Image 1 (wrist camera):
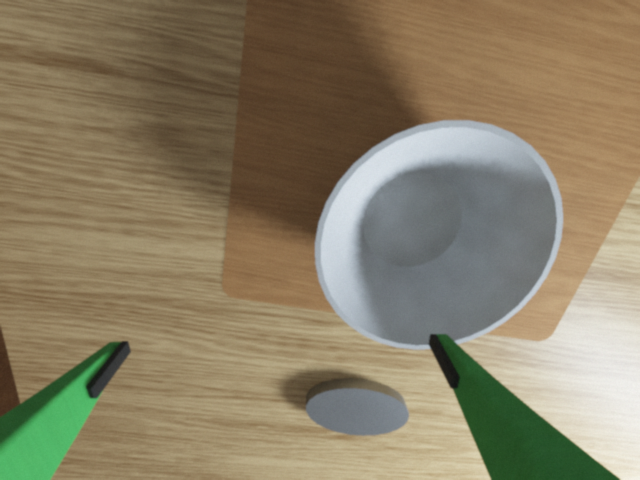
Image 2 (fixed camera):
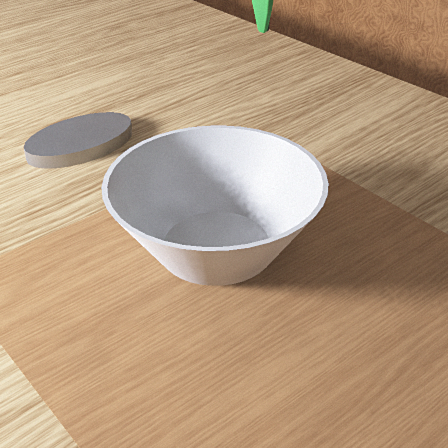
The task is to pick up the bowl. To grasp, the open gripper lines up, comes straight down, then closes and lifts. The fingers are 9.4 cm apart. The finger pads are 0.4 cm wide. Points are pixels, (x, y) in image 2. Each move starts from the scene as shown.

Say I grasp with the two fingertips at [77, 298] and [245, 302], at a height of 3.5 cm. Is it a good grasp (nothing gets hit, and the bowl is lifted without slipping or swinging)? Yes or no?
No

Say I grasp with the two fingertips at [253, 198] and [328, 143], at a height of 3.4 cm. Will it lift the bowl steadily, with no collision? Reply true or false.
false
